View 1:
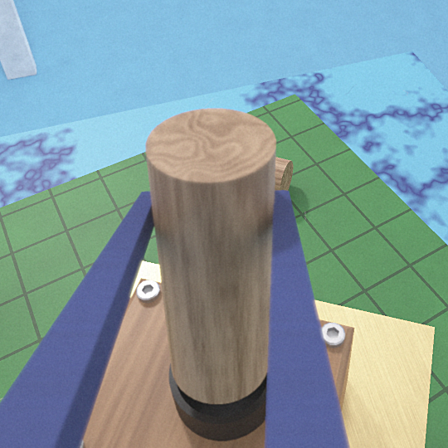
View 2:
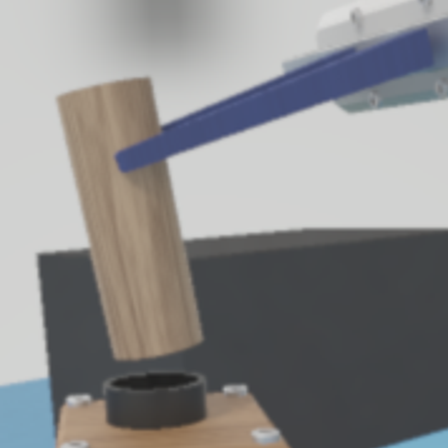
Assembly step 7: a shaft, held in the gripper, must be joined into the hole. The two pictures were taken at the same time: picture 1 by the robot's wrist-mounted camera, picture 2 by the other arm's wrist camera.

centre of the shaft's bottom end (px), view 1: (220, 358)
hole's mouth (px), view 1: (223, 368)
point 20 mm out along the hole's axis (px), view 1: (216, 326)
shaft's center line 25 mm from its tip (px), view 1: (217, 287)
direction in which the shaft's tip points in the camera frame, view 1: [-0.03, 0.83, 0.55]
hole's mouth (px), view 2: (154, 381)
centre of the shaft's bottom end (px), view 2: (158, 347)
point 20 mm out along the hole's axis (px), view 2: (149, 304)
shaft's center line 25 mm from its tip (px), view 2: (138, 251)
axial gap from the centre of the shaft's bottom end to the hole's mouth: 8.6 mm
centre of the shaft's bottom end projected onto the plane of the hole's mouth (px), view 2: (160, 380)
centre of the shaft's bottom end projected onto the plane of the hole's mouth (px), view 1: (223, 375)
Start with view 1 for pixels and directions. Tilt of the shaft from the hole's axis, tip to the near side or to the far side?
near side
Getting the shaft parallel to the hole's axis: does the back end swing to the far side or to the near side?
near side
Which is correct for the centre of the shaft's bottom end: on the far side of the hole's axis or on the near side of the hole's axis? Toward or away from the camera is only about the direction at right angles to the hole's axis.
near side
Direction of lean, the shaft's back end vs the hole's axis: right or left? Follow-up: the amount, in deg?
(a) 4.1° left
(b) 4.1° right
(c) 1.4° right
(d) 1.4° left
b
